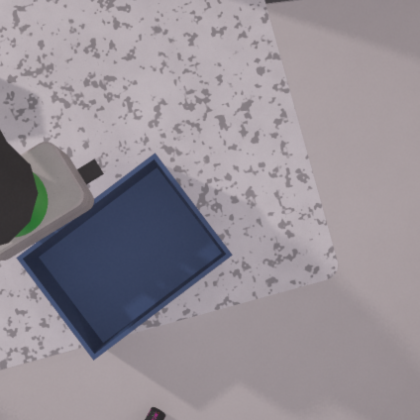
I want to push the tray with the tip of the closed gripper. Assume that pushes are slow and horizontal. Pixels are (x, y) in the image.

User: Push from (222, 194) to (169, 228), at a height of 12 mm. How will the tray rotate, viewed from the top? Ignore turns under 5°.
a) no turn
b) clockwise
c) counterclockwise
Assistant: a
